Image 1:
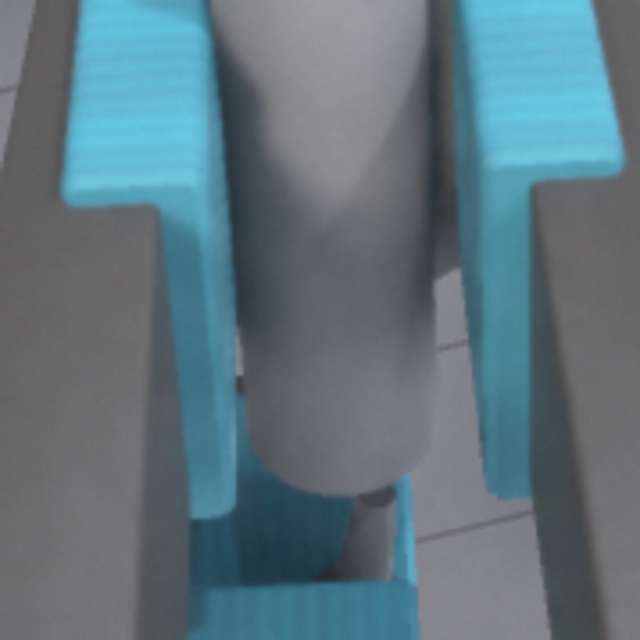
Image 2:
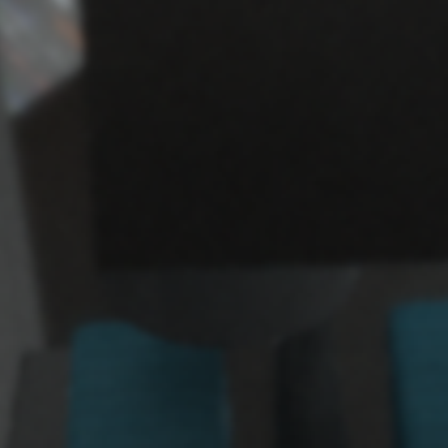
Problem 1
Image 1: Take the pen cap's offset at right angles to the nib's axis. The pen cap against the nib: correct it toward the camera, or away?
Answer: toward the camera

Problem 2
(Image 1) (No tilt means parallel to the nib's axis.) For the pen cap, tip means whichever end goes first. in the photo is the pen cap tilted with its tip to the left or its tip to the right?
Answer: right

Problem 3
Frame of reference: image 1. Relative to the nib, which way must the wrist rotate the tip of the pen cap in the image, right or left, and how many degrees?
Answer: Left, 8 degrees

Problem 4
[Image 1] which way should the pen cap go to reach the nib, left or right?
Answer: right

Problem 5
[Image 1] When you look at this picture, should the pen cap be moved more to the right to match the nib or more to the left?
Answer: right

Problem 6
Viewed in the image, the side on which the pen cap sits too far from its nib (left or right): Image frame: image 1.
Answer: Left

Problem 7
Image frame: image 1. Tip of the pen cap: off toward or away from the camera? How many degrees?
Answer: Away, 3°

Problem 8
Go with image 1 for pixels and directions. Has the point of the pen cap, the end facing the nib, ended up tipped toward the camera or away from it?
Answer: Away from it

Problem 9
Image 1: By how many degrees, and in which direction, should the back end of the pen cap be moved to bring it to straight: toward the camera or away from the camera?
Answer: 3°, away from the camera
